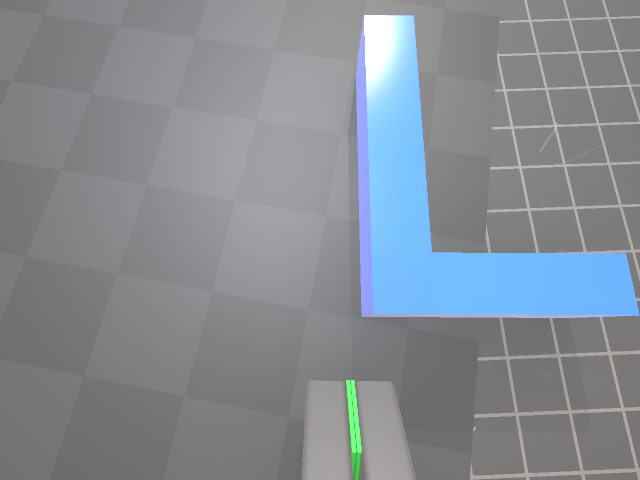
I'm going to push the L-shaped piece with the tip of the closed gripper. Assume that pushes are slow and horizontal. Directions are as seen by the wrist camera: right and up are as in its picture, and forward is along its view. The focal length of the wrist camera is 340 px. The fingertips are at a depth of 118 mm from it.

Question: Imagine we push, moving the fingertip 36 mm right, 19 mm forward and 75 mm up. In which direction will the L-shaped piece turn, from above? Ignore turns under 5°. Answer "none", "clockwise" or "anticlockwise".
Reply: none
